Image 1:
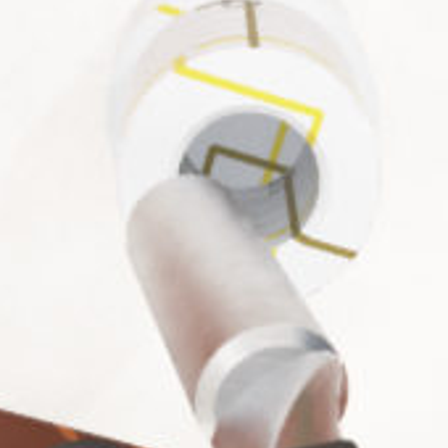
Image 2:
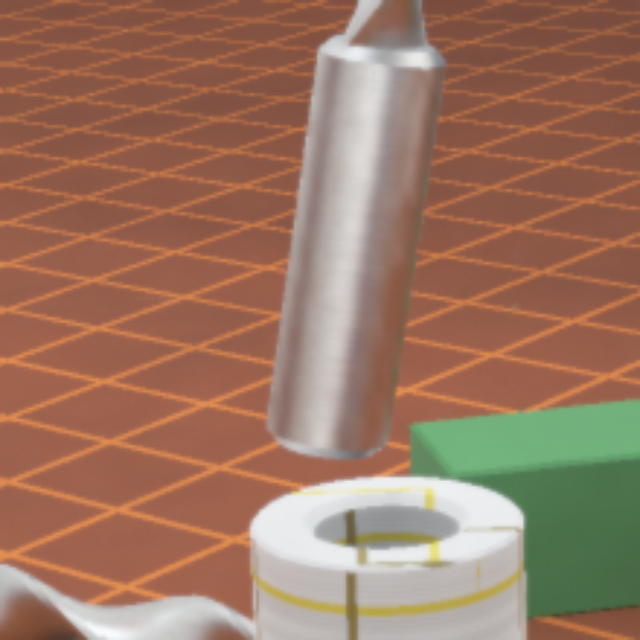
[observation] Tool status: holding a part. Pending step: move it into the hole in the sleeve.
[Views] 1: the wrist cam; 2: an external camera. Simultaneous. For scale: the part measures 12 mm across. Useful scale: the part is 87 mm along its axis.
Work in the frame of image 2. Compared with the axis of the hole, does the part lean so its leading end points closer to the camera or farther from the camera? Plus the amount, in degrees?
closer, 4°
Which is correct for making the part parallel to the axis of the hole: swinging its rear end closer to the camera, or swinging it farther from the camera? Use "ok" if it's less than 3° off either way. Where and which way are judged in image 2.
closer
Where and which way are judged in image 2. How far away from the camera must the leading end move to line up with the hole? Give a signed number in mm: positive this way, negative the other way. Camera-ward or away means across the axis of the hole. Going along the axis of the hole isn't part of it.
3
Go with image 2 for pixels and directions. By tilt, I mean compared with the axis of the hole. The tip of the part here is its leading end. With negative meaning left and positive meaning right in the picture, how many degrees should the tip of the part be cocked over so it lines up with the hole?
10°
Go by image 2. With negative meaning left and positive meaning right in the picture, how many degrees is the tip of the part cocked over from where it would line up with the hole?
-10°
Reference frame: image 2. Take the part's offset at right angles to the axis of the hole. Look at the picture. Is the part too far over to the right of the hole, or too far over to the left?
left
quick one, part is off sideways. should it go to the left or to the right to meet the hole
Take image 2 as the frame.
to the right
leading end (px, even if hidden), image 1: (184,232)
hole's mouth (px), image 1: (249,187)
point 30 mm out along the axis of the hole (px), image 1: (259,305)
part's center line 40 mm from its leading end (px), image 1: (279,411)
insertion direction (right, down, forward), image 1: [-0.03, -0.57, 0.82]
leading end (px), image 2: (325,445)
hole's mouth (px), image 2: (386,520)
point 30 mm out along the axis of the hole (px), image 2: (379,225)
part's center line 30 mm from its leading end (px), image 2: (370,139)
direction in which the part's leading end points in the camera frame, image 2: [-0.10, 0.94, 0.34]
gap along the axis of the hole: 9 mm
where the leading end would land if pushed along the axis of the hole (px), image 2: (327,532)
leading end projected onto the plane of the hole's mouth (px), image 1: (185,201)
